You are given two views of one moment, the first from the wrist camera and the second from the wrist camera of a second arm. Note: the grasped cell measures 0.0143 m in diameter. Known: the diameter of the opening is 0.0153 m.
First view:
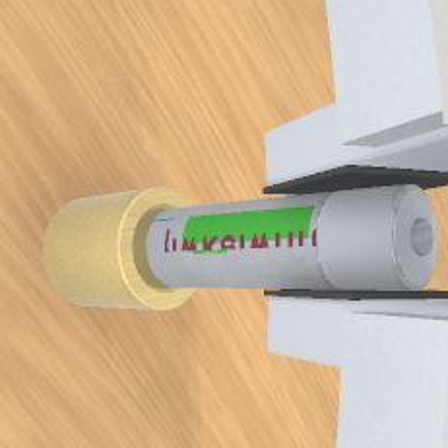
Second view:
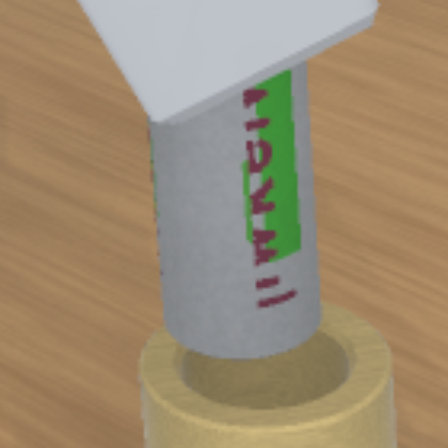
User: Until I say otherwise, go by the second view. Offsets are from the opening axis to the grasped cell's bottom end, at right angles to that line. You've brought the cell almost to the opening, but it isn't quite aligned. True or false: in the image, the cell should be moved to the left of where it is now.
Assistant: False
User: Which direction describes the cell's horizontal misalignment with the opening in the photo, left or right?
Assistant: Left
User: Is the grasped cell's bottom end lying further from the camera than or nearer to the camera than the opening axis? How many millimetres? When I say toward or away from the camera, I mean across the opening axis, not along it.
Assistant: nearer, 0.2 mm
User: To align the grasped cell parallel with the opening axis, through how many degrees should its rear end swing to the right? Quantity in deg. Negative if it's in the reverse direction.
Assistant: 0
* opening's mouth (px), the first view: (165, 248)
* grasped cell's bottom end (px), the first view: (174, 247)
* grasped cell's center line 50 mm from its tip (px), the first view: (417, 237)
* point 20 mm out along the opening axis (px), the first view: (245, 244)
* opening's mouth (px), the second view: (264, 357)
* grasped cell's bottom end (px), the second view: (242, 319)
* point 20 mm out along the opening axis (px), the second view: (251, 162)
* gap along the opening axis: 4.2 mm
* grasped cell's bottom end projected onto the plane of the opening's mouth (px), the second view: (245, 359)
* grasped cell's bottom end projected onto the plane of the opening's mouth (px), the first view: (159, 248)
